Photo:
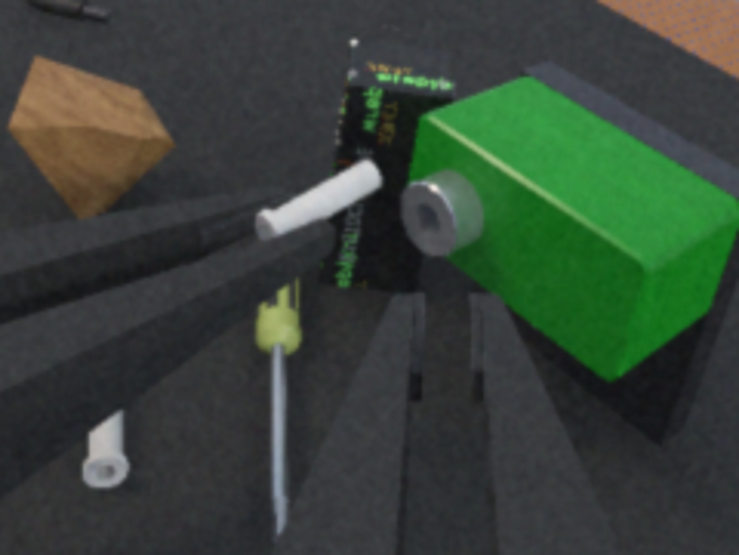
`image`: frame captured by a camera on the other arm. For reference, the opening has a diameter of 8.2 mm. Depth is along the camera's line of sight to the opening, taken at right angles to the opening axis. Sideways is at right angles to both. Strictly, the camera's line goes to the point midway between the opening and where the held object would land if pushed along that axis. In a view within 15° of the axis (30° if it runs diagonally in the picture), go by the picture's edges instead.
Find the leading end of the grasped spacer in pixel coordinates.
[371, 174]

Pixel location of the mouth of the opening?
[427, 220]

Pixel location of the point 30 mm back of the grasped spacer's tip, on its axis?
[269, 232]

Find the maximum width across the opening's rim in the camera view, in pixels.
35 px

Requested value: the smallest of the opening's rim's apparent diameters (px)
22 px

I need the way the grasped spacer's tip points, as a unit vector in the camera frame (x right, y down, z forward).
[0.72, -0.36, 0.59]

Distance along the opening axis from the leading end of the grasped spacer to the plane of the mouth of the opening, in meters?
0.0052 m

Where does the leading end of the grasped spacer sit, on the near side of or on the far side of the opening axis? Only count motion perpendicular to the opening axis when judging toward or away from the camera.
far side

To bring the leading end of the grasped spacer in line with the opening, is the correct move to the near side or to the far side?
near side

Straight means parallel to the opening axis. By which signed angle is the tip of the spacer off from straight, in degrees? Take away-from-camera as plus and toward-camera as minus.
-8°

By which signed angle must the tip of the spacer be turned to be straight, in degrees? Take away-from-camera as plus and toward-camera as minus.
+8°

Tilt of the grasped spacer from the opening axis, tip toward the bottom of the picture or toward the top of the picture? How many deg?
up, 6 deg

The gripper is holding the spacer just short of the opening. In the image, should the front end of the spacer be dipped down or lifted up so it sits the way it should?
down

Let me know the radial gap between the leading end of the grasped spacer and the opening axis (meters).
0.0167 m
